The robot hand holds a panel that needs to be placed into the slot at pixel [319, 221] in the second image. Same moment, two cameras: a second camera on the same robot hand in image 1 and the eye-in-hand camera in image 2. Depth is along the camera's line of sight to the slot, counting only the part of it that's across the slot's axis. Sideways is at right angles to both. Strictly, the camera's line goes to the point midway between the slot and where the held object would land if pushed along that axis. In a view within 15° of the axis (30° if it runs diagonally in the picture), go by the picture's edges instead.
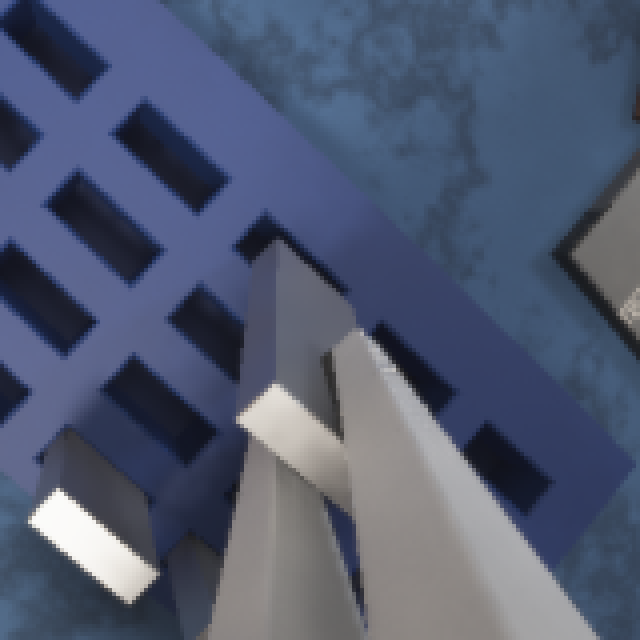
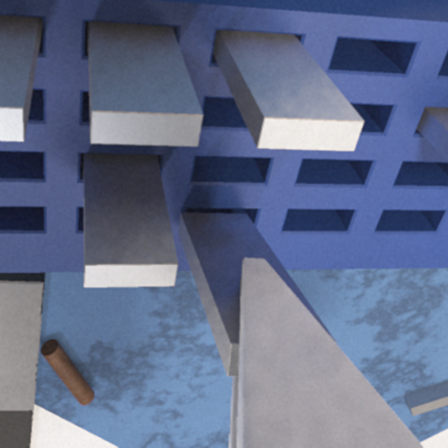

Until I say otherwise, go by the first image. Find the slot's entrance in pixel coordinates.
(170, 156)
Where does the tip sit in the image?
(303, 285)
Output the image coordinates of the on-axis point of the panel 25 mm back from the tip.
(306, 331)
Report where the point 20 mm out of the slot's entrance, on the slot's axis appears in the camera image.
(180, 143)
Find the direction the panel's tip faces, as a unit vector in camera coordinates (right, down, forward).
[0.09, -0.17, 0.98]
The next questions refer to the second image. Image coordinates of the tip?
(212, 223)
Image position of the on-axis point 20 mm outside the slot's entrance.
(343, 268)
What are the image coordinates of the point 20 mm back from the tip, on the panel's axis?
(227, 252)
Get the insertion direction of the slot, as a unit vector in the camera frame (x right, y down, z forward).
[-0.13, -0.55, 0.82]
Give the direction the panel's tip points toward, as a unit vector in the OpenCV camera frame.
[-0.13, -0.25, 0.96]
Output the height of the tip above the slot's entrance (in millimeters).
2 mm
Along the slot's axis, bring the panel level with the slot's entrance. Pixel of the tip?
(211, 218)
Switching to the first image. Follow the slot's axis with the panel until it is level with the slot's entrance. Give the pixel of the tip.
(300, 284)
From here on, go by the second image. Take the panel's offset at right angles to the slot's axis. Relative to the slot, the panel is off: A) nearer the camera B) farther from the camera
A
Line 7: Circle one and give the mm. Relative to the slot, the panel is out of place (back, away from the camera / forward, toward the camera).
Forward, toward the camera, 17 mm
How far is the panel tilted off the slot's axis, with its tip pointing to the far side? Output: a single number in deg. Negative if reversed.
18
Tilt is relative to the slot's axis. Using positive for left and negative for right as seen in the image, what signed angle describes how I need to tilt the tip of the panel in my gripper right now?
-7°
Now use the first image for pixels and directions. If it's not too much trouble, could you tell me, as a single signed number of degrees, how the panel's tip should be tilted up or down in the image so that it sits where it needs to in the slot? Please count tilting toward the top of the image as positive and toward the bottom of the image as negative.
-15°
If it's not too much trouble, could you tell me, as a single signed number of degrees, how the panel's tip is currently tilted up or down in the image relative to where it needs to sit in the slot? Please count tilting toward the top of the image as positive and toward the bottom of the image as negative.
+15°
